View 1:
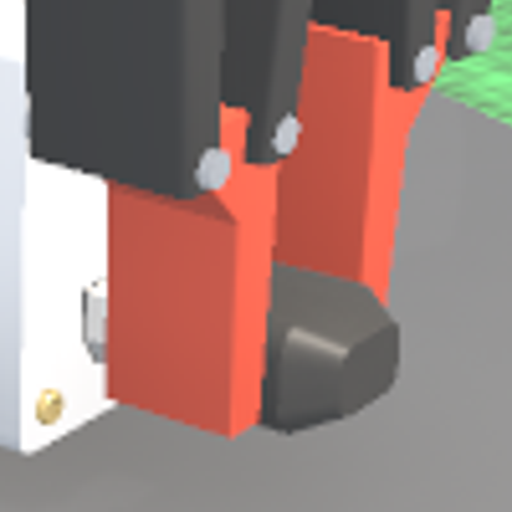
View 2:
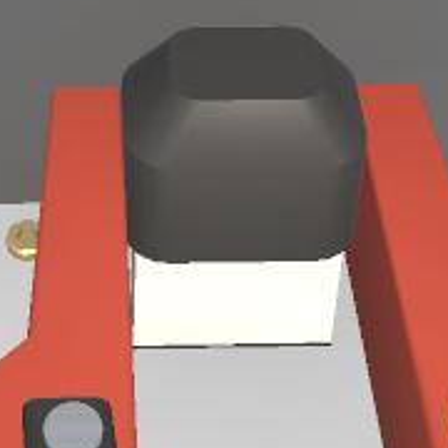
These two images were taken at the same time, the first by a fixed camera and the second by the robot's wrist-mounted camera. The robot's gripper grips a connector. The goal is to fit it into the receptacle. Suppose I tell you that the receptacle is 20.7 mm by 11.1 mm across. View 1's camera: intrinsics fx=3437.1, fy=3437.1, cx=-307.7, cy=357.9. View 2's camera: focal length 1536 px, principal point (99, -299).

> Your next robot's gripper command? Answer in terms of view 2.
It's lined up and straight, so guide it straight in.
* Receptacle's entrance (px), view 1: (127, 306)
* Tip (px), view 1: (128, 305)
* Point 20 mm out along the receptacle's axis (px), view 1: (262, 341)
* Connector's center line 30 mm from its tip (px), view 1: (333, 360)
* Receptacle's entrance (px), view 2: (226, 300)
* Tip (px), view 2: (227, 300)
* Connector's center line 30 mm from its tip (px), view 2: (242, 100)
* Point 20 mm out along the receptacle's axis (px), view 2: (236, 172)
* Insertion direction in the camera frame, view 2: [0.00, 0.84, 0.53]
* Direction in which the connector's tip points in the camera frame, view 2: [-0.01, 0.84, 0.54]
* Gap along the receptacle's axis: 0.2 mm
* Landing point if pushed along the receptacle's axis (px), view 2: (226, 301)
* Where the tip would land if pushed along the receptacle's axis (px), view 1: (127, 305)
